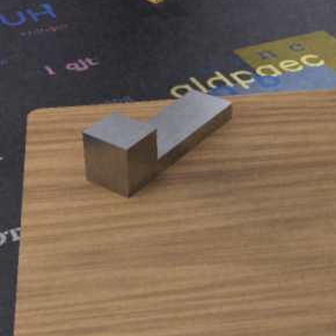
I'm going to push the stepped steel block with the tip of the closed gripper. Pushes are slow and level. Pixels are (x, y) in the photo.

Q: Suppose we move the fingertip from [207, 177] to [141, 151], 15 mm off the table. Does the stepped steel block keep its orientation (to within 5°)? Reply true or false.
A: false
